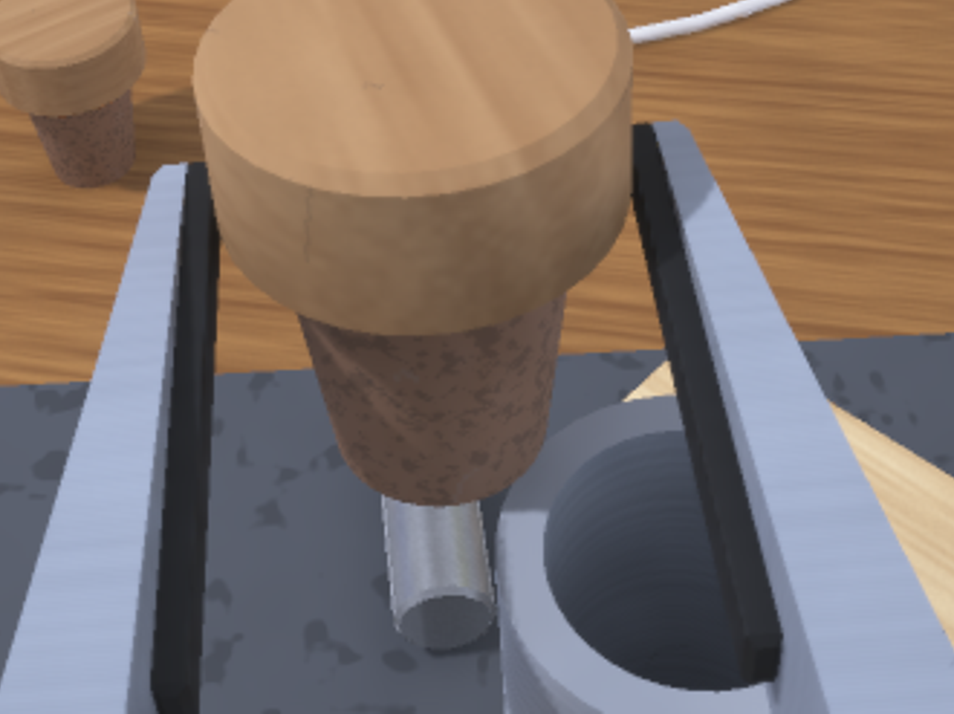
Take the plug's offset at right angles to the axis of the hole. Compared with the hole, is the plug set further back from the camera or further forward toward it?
Further back
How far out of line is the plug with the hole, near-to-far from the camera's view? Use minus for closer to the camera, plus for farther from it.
+11.0 mm
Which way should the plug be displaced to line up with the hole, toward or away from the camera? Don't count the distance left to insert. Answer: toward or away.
toward
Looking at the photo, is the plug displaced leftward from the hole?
Yes
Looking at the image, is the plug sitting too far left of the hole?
Yes
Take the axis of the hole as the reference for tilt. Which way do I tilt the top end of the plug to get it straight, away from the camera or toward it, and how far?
Toward the camera, 3 degrees
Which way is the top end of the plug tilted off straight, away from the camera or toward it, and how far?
Away from the camera, 3 degrees
